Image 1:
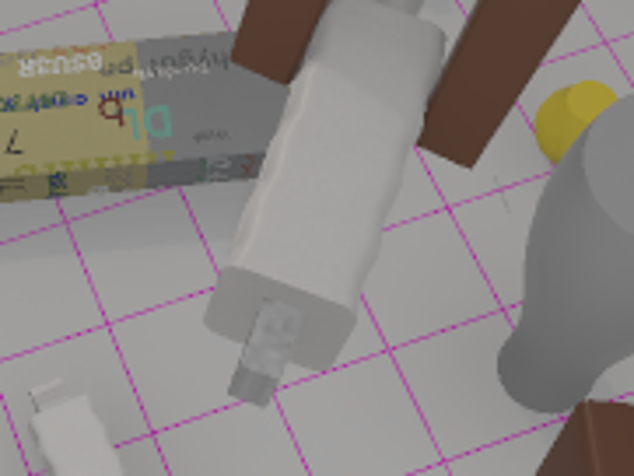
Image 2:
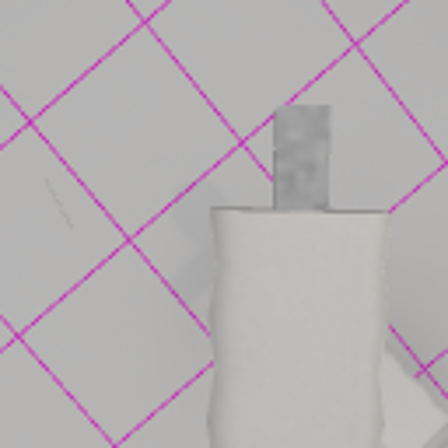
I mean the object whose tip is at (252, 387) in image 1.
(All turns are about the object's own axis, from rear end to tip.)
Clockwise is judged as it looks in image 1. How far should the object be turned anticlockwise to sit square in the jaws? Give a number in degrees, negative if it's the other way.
-1
